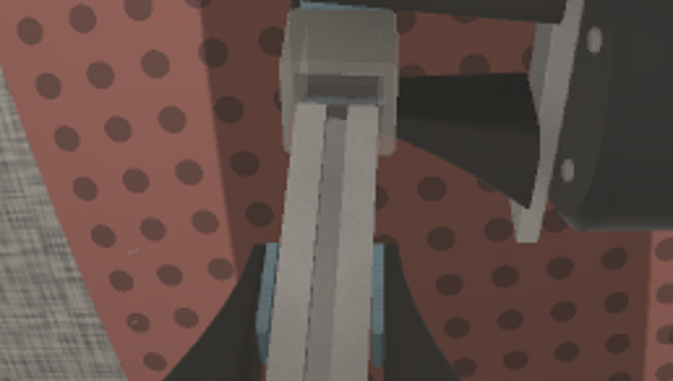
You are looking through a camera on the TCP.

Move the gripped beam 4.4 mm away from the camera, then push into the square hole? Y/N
No. Tilt the gripped beam's rear end 13° toward the camera, pivoting on its tip. Then make that move, and guide it straight in.

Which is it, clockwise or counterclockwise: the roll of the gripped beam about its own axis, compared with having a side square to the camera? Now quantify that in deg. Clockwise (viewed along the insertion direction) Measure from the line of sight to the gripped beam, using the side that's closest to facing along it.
counterclockwise, 3°

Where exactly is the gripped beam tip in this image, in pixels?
(337, 130)

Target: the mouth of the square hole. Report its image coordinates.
(338, 110)

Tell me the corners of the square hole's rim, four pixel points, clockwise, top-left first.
(298, 77), (378, 78), (376, 141), (301, 139)

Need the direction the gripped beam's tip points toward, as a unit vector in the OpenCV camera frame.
[0.05, -0.78, 0.62]

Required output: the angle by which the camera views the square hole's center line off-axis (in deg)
37°

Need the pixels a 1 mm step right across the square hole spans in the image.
4.9

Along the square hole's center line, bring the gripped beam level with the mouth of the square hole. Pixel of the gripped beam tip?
(340, 92)

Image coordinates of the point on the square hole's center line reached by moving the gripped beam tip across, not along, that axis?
(336, 148)

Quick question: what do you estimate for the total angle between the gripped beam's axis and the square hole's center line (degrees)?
13°
